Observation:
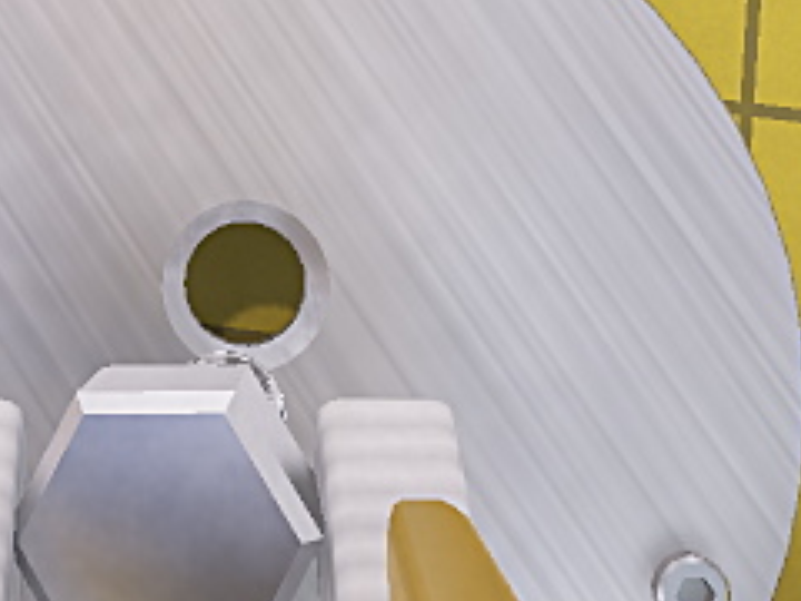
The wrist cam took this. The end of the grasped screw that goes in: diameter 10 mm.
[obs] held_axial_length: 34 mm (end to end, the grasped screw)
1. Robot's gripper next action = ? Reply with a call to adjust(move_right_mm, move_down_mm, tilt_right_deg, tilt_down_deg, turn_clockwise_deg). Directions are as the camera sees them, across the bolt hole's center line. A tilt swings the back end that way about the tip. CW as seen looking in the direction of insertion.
adjust(2.8, -7.7, 8, 0, 0)
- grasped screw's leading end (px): (223, 415)
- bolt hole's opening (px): (246, 285)
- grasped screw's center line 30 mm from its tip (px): (167, 522)
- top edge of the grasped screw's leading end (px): (223, 351)
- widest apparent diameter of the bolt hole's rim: 127 px
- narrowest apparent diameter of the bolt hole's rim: 123 px
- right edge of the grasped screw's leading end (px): (285, 417)
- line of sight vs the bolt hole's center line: 6.9°
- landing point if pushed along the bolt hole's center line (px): (215, 373)
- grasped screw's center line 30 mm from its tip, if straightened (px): (242, 520)
